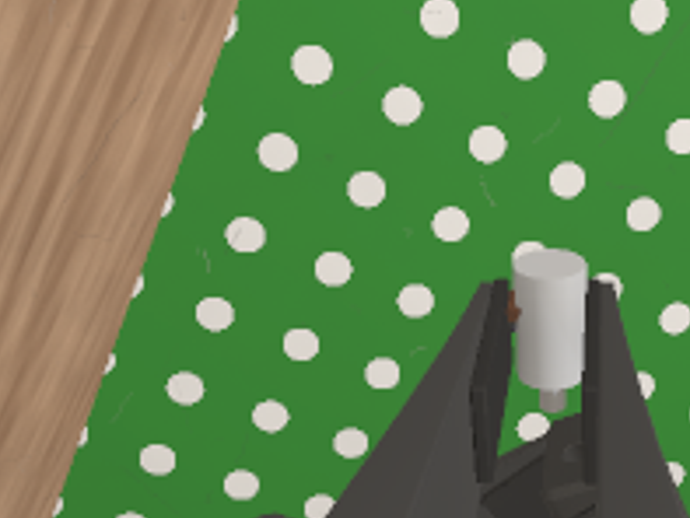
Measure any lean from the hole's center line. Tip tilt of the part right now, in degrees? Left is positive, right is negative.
+20°

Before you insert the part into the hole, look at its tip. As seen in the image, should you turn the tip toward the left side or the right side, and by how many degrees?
The right side, 20 degrees

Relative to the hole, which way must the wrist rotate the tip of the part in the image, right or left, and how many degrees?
Right, 20 degrees
